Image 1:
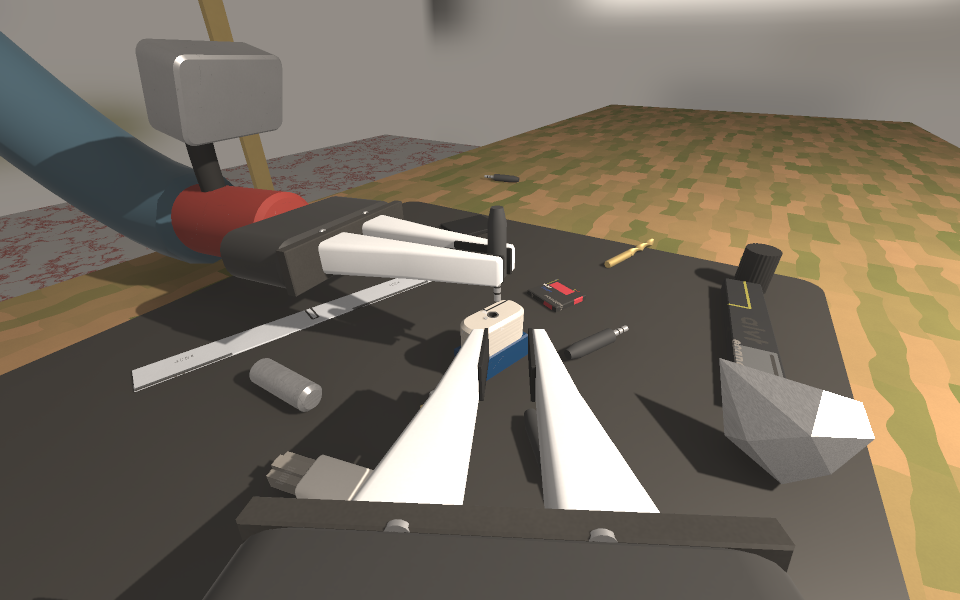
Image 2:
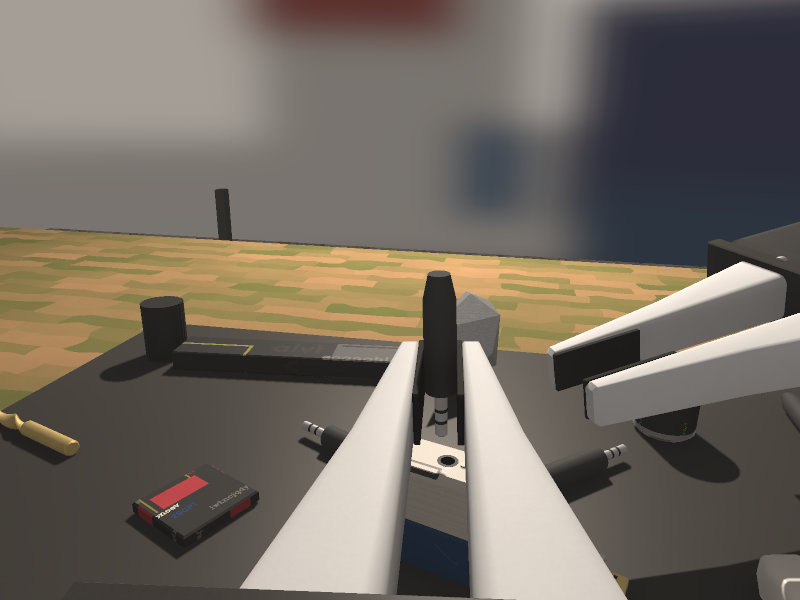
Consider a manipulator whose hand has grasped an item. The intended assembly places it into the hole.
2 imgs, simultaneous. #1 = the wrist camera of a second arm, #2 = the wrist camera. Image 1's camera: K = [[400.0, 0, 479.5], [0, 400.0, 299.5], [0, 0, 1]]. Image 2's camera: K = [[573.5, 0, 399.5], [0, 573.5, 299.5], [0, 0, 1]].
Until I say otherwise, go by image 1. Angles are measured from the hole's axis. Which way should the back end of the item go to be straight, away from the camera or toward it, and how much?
Toward the camera, 3 degrees.
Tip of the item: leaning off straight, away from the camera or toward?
Toward
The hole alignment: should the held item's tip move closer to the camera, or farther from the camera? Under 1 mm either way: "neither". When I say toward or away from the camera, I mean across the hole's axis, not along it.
Closer
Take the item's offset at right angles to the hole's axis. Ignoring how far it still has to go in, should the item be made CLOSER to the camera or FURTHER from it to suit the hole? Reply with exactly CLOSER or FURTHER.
CLOSER
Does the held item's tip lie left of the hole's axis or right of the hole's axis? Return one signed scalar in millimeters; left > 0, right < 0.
-2.1
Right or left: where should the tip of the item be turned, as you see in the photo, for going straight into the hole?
left
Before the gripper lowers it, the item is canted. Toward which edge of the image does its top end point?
Left
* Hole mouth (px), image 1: (492, 314)
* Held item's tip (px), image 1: (497, 300)
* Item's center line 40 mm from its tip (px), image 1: (497, 222)
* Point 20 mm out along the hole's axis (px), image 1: (493, 279)
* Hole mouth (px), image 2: (447, 460)
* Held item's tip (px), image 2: (441, 434)
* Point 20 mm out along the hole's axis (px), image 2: (450, 396)
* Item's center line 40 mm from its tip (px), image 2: (439, 299)
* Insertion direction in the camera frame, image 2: [-0.01, 0.95, 0.30]
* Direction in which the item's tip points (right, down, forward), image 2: [0.04, 0.94, 0.34]
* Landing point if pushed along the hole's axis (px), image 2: (440, 457)
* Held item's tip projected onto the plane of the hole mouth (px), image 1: (496, 313)
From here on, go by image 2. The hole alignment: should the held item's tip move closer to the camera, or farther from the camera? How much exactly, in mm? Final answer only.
Closer, 1.4 mm
